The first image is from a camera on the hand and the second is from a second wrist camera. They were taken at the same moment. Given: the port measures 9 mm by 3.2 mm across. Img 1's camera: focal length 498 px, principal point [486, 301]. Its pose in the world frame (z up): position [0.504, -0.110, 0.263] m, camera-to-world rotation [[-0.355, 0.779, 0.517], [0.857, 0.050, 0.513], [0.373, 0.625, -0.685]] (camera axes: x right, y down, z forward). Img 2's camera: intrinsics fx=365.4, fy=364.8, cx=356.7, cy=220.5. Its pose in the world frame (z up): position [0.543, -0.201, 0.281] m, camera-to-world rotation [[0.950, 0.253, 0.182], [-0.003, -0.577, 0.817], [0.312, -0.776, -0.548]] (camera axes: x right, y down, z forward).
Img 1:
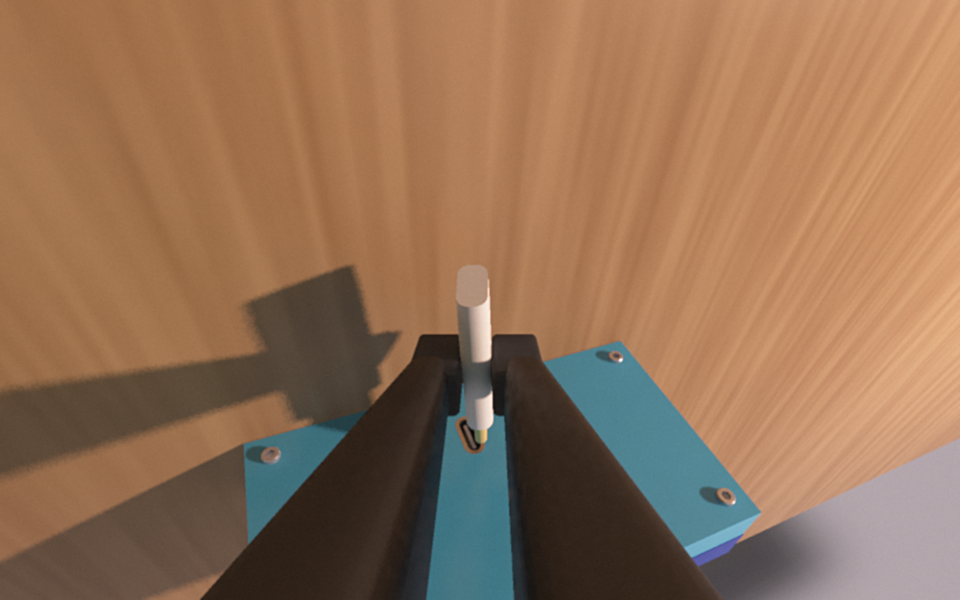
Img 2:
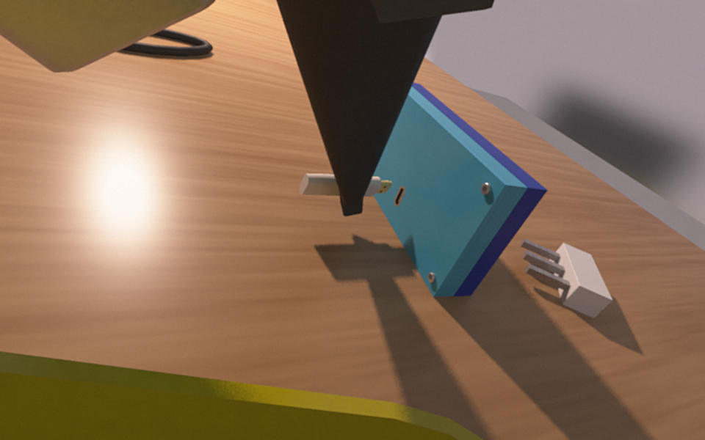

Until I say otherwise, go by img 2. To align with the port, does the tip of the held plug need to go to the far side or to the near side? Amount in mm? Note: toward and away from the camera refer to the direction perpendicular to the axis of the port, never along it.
far side, 1.1 mm

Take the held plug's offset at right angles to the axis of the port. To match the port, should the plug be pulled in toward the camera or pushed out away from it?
Pushed out

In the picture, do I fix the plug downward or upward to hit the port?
Fix it downward in the picture.

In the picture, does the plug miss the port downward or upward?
It misses upward in the picture.

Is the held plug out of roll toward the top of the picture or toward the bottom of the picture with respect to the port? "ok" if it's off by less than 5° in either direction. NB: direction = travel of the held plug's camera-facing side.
down

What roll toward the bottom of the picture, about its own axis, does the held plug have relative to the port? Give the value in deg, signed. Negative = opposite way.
22

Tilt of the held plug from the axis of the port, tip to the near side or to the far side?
far side

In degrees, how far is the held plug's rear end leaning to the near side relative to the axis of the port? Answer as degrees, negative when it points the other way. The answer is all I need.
4
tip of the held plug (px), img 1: [481, 427]
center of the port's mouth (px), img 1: [469, 434]
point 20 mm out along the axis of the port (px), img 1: [473, 380]
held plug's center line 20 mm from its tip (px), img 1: [477, 369]
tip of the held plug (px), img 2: [388, 187]
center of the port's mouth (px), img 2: [399, 196]
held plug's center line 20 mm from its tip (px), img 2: [350, 185]
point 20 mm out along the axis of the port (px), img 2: [362, 192]
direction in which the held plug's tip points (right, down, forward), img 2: [0.87, -0.02, 0.49]
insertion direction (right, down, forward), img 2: [0.90, 0.05, 0.44]
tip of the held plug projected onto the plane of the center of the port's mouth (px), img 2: [401, 188]
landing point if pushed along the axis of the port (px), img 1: [479, 446]

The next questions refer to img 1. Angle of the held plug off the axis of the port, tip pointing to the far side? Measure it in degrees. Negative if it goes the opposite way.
1
